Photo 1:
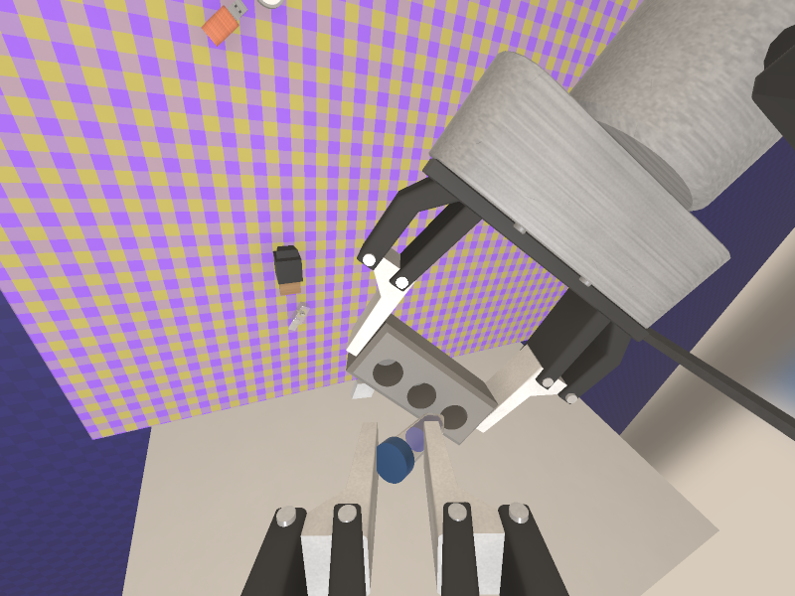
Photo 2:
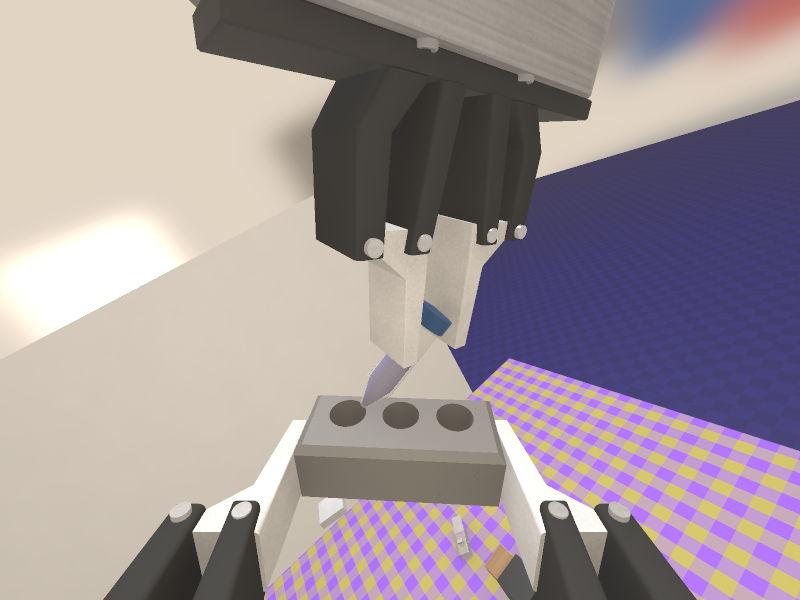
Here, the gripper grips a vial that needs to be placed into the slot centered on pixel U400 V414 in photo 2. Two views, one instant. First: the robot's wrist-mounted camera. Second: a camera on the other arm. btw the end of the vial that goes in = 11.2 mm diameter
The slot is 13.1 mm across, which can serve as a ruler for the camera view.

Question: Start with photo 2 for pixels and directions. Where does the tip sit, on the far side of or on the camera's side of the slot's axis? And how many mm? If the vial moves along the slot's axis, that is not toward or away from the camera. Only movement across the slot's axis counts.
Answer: 4.8 mm to the far side
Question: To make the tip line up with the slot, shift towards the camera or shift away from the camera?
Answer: towards
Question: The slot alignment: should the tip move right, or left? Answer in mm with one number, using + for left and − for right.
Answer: -13.2
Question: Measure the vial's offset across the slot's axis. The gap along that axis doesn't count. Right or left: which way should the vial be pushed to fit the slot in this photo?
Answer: It should be pushed to the right.
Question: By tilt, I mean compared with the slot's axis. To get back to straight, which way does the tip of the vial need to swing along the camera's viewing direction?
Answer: Away from the camera
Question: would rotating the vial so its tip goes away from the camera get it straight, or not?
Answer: yes
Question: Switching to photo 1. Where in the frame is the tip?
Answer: (441, 417)
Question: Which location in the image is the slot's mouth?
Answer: (421, 396)
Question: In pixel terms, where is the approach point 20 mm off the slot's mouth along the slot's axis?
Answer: (429, 425)
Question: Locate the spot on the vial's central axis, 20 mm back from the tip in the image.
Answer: (421, 435)
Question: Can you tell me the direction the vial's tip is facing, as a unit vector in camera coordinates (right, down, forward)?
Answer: [0.51, -0.03, 0.86]
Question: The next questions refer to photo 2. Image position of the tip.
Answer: (363, 405)
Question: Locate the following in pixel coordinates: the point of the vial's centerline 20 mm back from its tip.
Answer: (395, 364)
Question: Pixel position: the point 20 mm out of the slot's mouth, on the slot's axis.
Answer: (400, 368)
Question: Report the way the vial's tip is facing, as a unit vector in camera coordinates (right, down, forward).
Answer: [-0.59, 0.79, 0.19]
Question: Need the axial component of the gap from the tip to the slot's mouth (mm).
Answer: 1.0
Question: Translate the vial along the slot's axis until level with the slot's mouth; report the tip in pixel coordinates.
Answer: (363, 407)
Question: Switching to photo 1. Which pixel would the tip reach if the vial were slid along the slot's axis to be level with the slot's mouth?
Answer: (440, 416)
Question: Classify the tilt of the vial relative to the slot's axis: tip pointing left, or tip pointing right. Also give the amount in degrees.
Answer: 29.7° right
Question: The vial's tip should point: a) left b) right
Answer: a
